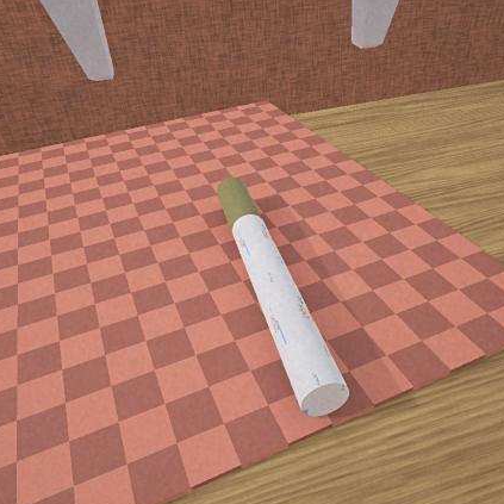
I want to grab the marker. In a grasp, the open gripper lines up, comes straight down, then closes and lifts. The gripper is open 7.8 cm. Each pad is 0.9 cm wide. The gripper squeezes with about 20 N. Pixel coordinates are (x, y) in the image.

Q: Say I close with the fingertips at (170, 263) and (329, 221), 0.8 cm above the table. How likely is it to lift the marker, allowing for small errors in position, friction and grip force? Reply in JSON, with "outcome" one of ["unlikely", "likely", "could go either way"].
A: {"outcome": "likely"}
